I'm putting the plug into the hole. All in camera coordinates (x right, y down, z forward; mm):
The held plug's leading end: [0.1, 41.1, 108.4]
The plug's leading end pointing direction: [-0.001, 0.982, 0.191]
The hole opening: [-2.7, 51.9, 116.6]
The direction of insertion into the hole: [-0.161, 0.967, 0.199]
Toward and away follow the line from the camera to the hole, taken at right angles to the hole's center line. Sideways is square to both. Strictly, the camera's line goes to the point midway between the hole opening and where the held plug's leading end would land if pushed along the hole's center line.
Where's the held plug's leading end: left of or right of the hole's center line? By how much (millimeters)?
Right, 1 mm
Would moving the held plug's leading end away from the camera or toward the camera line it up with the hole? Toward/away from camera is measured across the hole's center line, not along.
Away
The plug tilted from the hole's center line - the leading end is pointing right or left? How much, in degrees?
Right, 9 degrees
